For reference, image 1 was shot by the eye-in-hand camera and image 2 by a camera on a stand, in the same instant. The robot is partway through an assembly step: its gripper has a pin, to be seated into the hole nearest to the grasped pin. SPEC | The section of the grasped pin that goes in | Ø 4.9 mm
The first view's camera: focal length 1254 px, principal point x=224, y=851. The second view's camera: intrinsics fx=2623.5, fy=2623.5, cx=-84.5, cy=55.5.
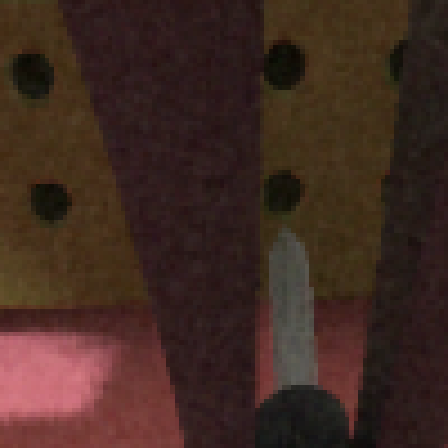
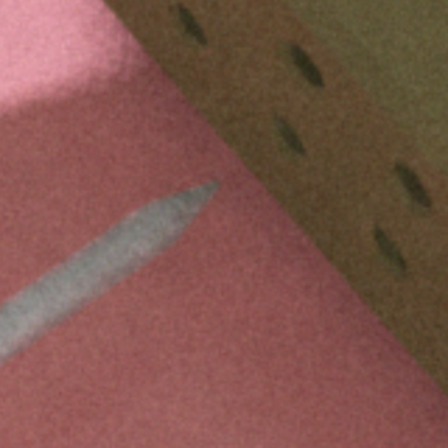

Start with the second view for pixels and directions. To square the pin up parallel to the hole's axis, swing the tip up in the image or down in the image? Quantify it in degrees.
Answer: 0.1 degrees up
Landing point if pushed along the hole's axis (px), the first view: x=282, y=194
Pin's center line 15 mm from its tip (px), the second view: x=98, y=267
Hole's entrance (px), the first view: x=282, y=196
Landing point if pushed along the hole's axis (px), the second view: x=284, y=136
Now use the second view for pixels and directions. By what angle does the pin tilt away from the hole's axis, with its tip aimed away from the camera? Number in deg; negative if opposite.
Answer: -0.1
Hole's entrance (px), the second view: x=284, y=137
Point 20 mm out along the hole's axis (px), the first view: x=289, y=281
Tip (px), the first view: x=285, y=228
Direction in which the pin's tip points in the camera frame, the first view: [-0.01, -0.82, 0.58]
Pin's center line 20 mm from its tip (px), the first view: x=292, y=319
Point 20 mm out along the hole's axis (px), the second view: x=125, y=248
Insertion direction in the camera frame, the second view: [0.81, -0.53, 0.25]
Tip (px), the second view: x=218, y=182
